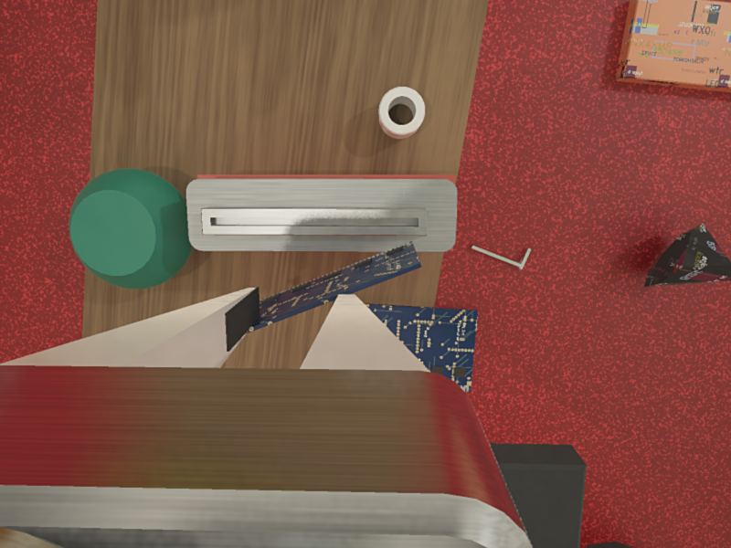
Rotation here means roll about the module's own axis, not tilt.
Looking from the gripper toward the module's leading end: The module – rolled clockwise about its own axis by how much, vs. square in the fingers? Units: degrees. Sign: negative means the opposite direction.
-22
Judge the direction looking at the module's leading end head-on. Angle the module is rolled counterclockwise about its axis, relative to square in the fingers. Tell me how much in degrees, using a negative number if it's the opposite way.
-22
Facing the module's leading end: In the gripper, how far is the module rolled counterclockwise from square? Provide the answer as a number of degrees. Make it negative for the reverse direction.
-22
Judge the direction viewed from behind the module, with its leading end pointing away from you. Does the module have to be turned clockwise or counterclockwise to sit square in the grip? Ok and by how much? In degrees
22° clockwise
